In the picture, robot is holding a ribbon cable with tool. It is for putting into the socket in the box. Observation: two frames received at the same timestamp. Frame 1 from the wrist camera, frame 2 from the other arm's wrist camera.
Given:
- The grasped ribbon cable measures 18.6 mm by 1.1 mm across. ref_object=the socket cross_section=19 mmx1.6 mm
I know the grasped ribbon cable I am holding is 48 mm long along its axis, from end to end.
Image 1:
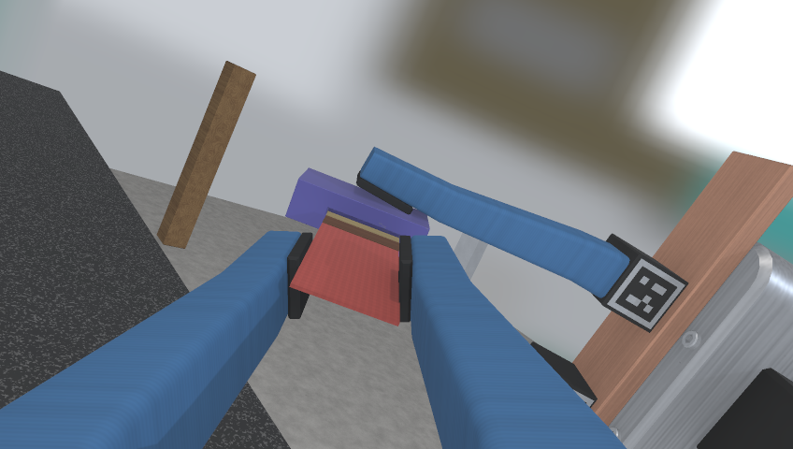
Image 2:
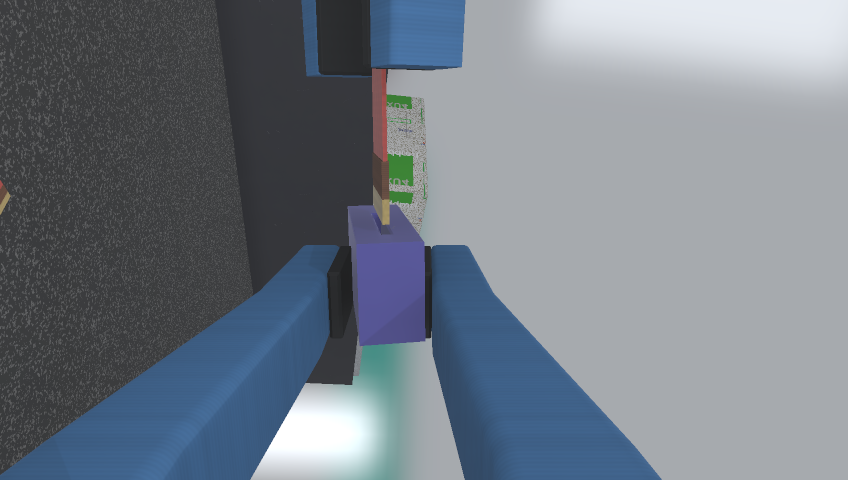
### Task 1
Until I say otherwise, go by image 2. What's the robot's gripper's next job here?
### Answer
It's lined up and straight, so slide it straight in.
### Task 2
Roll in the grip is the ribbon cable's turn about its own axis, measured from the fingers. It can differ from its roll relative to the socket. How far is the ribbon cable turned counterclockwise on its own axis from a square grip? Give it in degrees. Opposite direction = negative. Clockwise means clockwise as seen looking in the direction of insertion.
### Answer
-20
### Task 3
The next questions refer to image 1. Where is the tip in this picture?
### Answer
(363, 226)
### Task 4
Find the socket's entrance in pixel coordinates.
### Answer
(363, 225)
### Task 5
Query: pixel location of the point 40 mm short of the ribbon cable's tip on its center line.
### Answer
(349, 287)
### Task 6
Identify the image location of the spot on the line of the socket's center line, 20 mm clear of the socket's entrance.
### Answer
(357, 250)
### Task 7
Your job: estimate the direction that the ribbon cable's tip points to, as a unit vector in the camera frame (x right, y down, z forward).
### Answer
[0.00, -0.26, 0.97]
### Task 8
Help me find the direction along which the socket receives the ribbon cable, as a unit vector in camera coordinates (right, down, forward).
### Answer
[0.00, -0.27, 0.96]
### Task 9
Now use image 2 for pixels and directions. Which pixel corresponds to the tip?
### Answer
(380, 214)
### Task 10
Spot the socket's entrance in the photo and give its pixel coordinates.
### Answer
(381, 222)
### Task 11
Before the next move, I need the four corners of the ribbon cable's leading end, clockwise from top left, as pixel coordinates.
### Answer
(373, 205), (379, 205), (389, 224), (382, 224)
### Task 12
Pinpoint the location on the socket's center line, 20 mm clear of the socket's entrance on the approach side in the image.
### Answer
(378, 104)
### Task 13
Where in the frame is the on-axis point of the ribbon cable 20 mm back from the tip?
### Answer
(378, 95)
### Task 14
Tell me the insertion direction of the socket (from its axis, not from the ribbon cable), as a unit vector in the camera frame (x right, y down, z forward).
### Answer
[0.01, 0.97, 0.22]
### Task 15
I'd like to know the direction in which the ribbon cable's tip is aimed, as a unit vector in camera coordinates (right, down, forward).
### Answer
[0.00, 0.97, 0.22]
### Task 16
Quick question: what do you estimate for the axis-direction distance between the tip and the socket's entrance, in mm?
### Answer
1.5 mm
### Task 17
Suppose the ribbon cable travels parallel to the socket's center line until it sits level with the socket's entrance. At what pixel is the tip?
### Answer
(381, 222)
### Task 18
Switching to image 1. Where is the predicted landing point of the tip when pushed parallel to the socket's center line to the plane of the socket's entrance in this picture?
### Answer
(363, 225)
